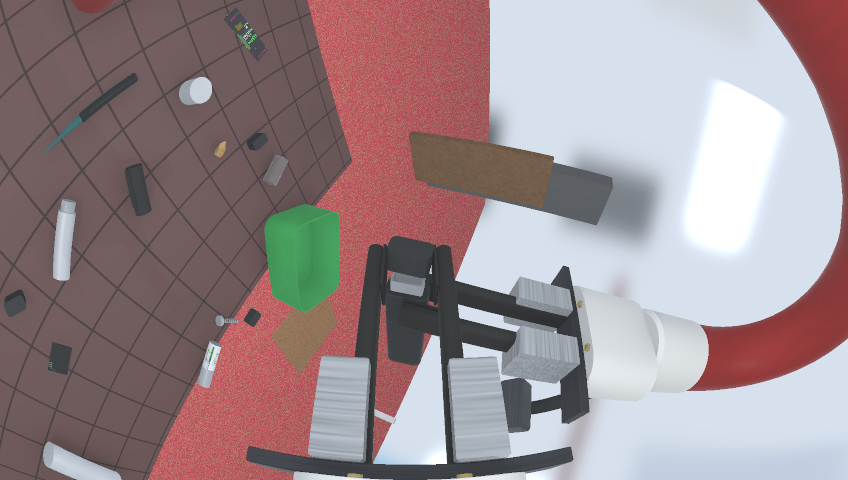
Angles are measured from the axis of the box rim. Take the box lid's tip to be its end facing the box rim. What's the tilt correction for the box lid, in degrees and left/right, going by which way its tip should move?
3° right

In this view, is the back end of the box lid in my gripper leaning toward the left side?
No

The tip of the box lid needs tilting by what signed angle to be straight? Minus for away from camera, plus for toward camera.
-5°

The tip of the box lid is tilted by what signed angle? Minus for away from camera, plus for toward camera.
+5°

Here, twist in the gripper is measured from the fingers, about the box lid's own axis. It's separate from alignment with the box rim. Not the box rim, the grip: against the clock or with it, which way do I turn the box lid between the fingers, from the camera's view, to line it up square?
against

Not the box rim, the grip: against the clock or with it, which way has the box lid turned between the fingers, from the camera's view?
with

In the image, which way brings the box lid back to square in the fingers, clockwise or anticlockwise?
anticlockwise
